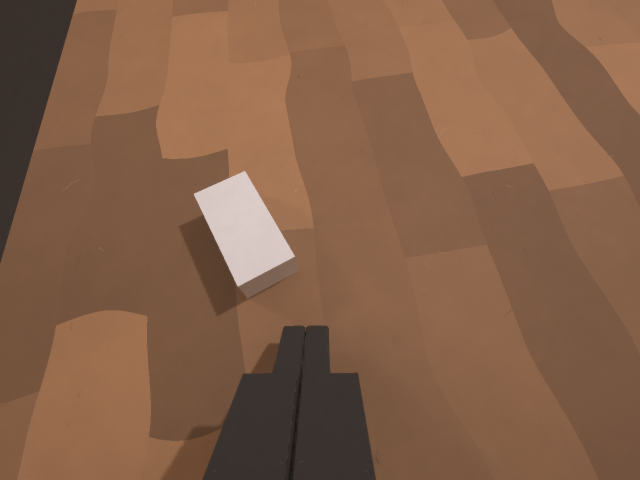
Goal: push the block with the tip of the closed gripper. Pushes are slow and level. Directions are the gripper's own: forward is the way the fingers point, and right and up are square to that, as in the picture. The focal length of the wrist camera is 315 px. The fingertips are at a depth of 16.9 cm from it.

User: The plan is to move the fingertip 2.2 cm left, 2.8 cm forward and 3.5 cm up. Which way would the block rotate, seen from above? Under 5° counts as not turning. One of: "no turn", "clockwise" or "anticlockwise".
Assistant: no turn

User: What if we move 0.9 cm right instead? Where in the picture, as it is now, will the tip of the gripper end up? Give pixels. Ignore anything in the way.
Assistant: (322, 344)
